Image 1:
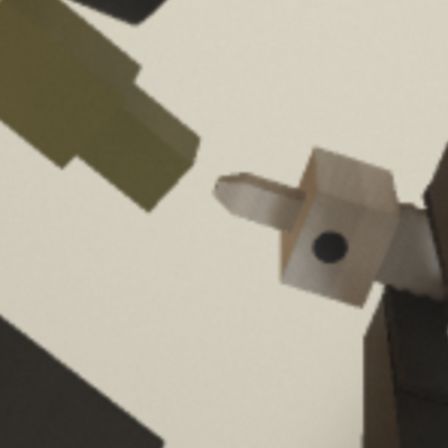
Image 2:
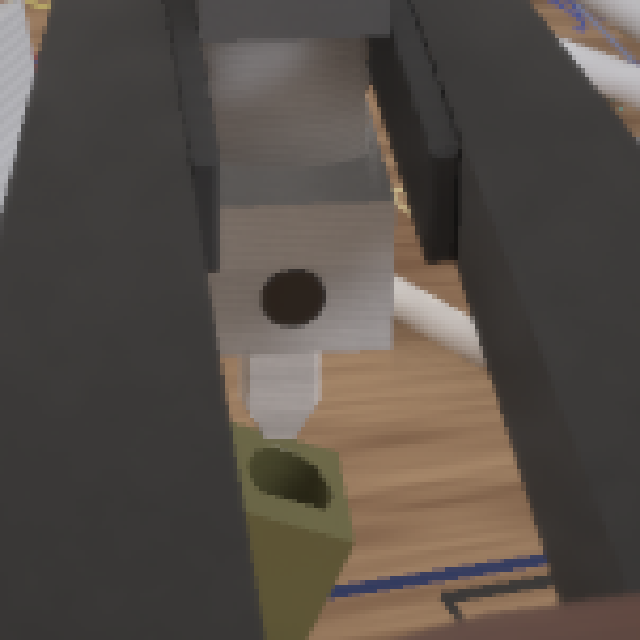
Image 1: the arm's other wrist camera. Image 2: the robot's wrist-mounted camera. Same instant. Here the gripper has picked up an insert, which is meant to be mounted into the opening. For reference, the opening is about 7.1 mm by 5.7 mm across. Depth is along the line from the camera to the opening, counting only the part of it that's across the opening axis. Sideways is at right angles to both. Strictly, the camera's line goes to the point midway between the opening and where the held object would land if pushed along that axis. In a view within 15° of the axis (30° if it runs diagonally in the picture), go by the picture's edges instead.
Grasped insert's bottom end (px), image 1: (216, 186)
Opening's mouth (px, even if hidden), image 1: (175, 174)
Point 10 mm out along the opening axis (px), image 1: (227, 217)
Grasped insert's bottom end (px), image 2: (278, 432)
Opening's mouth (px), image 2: (289, 480)
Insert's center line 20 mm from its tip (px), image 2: (281, 208)
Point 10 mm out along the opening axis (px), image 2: (336, 382)
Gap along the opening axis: 5 mm
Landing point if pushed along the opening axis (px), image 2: (254, 483)
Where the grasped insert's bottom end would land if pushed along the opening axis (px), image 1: (188, 163)
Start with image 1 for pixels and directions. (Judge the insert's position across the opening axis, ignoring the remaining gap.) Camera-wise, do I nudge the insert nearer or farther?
farther
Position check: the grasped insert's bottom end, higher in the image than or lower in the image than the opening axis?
Higher
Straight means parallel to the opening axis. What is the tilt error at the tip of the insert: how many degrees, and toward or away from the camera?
5° away from the camera
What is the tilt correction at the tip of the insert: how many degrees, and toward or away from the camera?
5° toward the camera
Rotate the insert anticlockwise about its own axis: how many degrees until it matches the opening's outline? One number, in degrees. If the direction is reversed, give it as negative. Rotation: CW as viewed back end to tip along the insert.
0
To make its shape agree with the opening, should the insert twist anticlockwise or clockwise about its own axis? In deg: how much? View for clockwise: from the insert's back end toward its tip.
0°
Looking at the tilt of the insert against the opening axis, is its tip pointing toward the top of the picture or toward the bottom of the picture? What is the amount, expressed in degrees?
20° down
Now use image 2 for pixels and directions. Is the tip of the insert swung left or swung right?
It's swung right.
